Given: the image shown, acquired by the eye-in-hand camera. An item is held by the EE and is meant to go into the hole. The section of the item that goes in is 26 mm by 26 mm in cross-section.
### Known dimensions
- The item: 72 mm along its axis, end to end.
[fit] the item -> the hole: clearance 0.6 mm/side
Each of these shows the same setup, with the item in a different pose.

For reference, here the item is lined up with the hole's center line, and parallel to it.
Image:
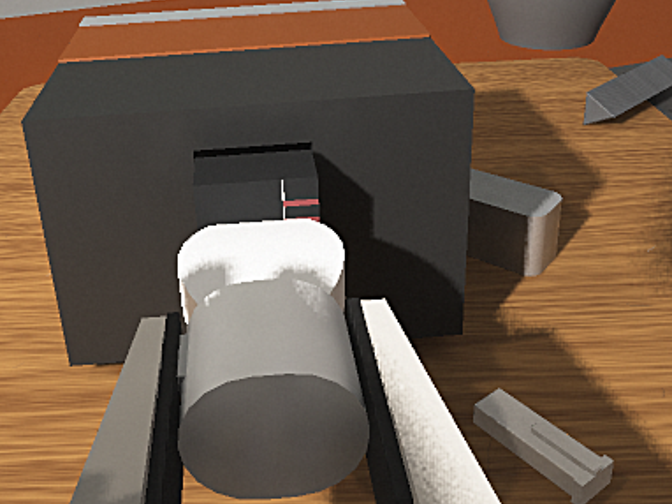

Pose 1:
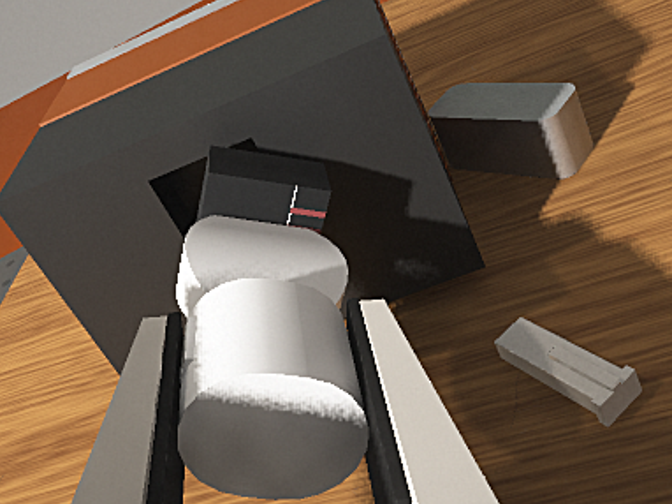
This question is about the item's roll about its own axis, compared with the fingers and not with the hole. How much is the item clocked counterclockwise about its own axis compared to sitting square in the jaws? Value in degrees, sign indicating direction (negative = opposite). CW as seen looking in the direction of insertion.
-14
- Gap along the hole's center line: 3.9 mm

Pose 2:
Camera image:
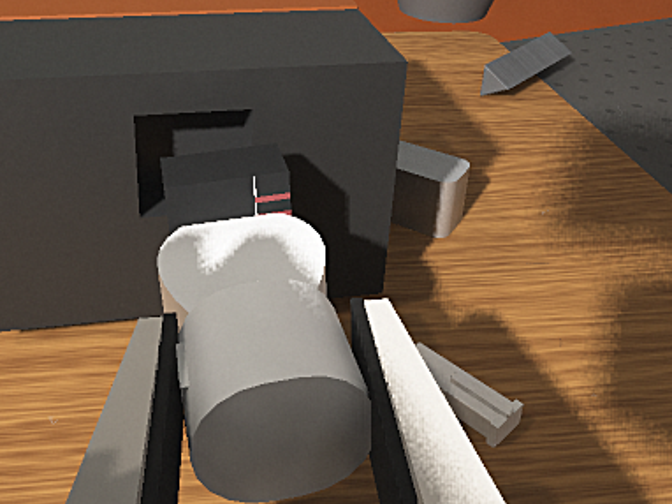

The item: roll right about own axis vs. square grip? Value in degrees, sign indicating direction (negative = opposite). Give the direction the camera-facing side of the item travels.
0
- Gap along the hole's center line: 8.8 mm

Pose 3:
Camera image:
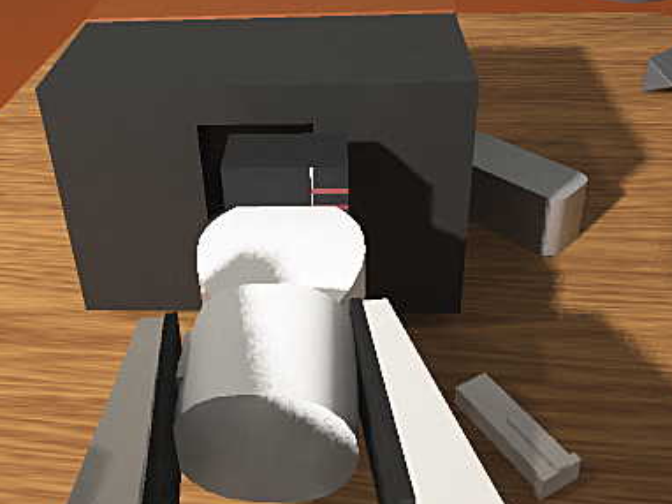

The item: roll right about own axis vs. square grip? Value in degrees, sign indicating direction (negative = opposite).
0
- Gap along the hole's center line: 7.7 mm

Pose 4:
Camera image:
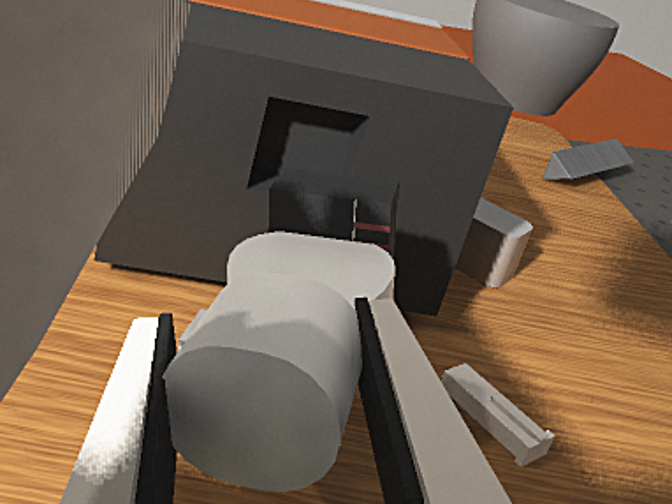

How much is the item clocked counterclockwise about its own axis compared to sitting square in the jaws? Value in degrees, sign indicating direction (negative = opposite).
-5
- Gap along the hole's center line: 30.1 mm

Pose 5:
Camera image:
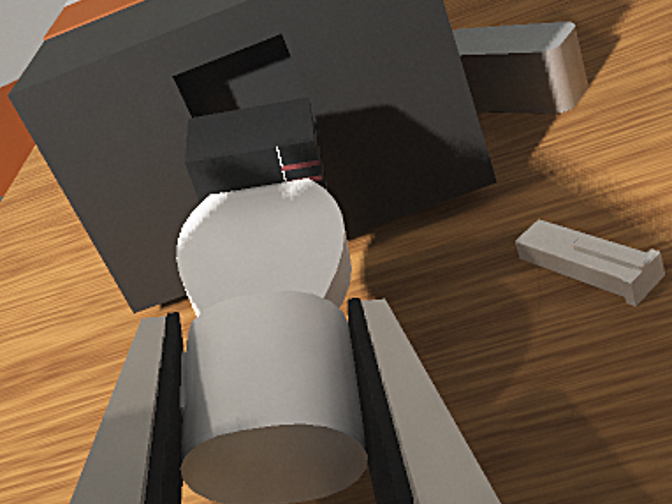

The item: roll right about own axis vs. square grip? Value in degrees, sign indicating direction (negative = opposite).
-9
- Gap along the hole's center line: 14.5 mm
